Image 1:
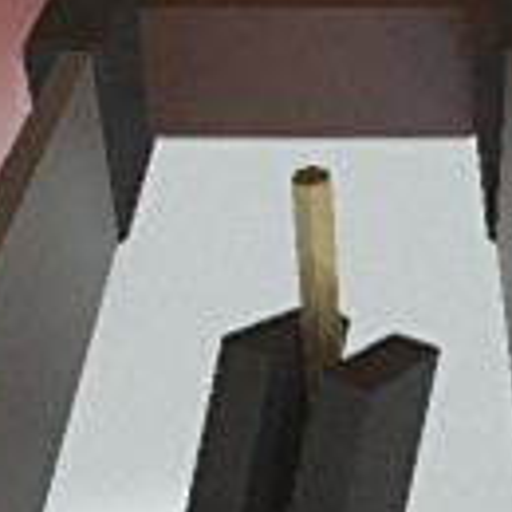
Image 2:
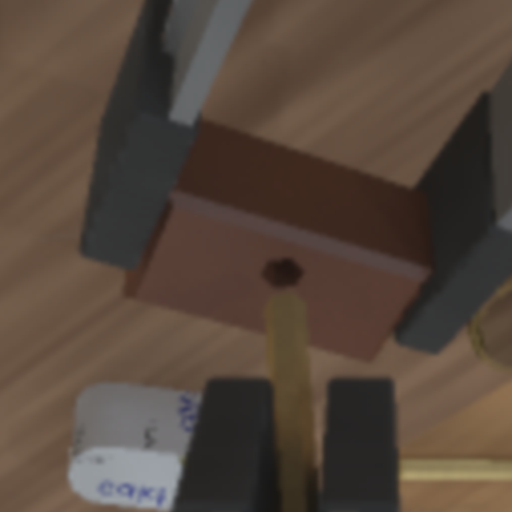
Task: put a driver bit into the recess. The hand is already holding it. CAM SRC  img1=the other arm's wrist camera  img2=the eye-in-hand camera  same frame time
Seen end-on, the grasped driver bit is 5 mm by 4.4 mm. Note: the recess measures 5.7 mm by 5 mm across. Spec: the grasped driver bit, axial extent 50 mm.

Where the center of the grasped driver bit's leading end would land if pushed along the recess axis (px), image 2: (284, 265)
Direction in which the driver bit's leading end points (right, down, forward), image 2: [-0.09, -0.80, 0.59]
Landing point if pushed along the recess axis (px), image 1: (309, 123)

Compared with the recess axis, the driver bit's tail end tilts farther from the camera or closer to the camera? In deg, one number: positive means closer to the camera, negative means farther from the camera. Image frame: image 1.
1.4

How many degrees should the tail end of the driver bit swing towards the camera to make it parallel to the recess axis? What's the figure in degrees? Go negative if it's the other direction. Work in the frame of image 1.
-1.4

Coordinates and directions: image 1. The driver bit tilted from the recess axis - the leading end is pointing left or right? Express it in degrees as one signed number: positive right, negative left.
-2.0
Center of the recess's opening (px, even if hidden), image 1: (312, 117)

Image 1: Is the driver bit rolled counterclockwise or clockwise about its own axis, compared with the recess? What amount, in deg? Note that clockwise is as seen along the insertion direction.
Hard to tell from this view: somewhere between 19.0 degrees clockwise and 12.0 degrees counterclockwise. A closer look or another angle would help.
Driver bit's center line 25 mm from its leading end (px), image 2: (294, 469)
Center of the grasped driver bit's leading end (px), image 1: (311, 174)
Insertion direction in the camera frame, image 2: [-0.04, -0.80, 0.59]
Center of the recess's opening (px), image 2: (282, 273)
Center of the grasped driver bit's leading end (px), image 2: (284, 303)
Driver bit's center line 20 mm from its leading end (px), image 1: (321, 320)
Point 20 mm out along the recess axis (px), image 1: (316, 265)
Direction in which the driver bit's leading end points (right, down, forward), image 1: [-0.04, -0.93, -0.37]
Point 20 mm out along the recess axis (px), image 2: (281, 396)

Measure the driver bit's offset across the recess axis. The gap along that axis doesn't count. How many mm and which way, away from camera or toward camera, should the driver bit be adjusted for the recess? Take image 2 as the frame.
1.4 mm away from the camera.
